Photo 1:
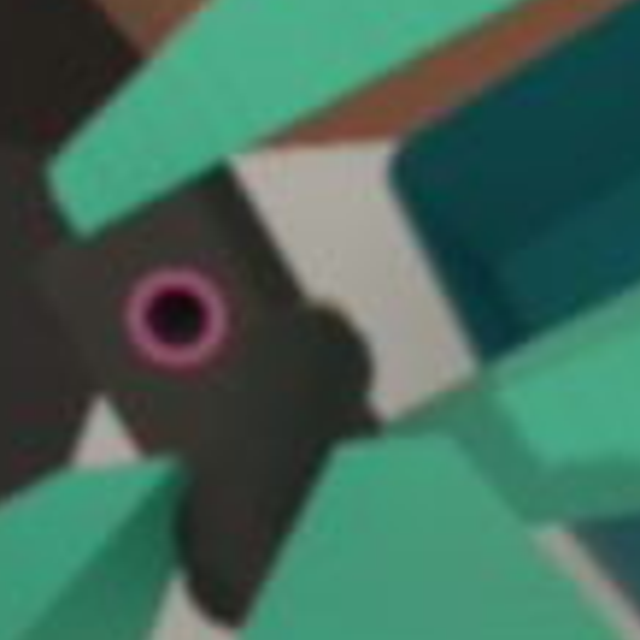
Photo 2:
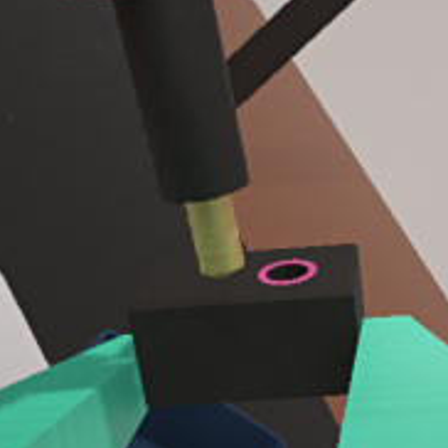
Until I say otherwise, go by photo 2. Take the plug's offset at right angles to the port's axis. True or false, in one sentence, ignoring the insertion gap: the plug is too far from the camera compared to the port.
False, it is not too far from the camera.
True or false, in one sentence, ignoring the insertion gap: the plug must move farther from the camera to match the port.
True, it must move farther from the camera.
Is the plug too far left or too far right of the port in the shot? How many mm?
Left, 8.3 mm
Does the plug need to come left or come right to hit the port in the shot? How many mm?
Right, 8.3 mm
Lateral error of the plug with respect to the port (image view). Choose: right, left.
Left
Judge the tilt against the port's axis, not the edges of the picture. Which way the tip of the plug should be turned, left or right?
It should be turned to the left.
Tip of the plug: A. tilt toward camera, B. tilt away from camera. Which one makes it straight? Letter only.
B
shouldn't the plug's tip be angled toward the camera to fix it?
no
